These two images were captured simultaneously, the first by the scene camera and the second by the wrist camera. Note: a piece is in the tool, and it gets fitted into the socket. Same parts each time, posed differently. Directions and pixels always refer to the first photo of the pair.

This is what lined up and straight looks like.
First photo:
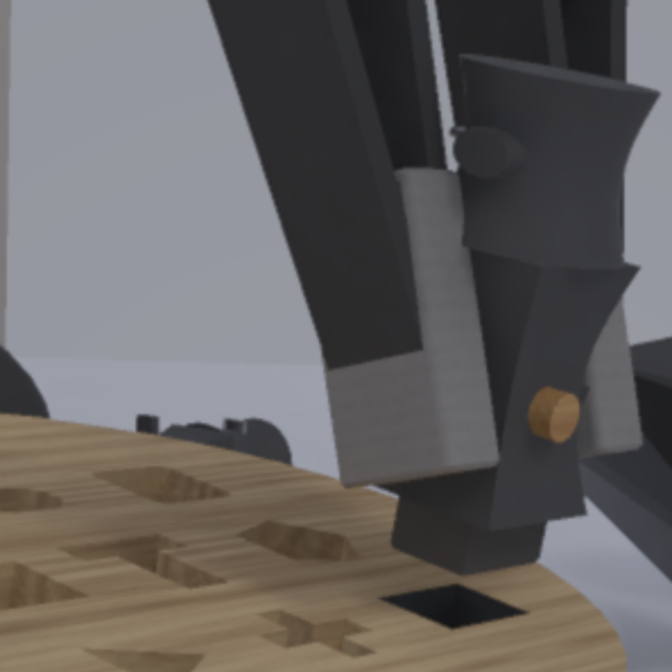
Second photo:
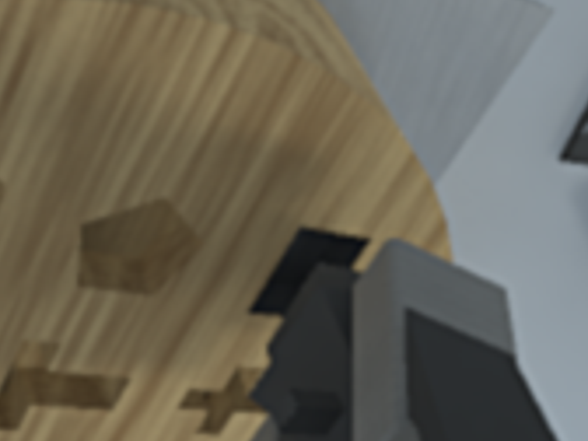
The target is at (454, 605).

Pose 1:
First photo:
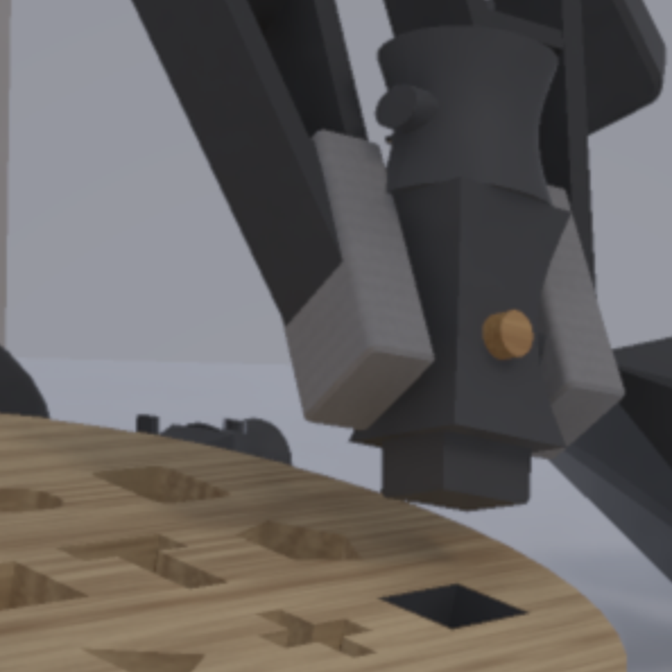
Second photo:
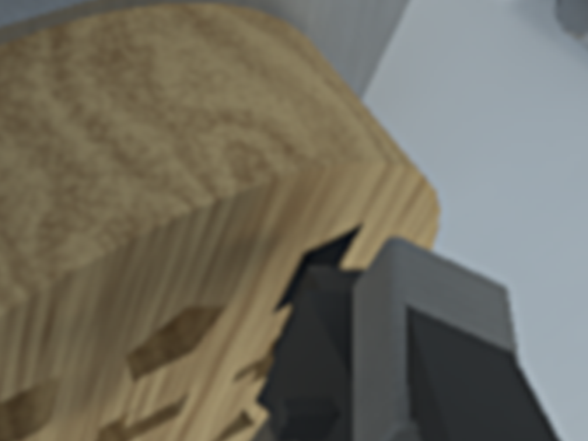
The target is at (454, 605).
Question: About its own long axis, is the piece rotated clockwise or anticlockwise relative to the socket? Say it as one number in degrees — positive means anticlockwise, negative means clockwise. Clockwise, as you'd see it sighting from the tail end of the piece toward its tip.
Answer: -10
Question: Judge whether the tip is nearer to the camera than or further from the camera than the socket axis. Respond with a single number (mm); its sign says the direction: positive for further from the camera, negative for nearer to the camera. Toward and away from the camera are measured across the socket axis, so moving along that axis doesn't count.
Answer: 12.6
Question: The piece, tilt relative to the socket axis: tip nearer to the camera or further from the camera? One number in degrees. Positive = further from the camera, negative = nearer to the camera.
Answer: -23
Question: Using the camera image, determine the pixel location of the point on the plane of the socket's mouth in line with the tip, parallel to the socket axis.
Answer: (441, 571)
